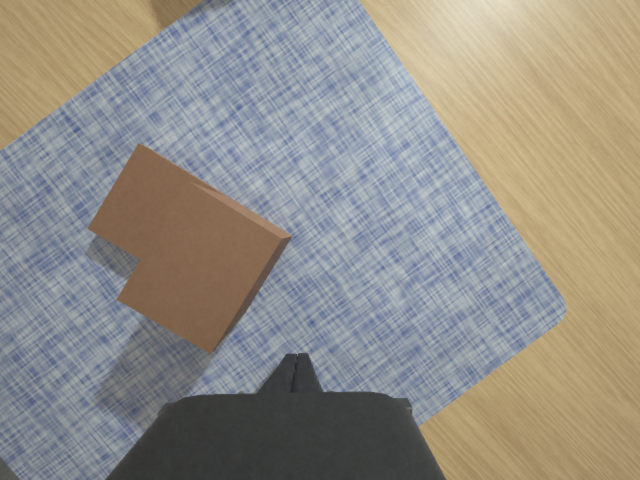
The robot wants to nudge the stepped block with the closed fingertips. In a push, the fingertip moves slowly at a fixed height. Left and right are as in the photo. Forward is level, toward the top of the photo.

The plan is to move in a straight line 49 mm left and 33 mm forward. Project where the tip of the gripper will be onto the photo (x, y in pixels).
(216, 305)

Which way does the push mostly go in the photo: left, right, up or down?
left

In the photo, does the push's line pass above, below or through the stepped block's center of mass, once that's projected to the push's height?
Below it

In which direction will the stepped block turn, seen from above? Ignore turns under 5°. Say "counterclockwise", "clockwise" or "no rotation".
clockwise
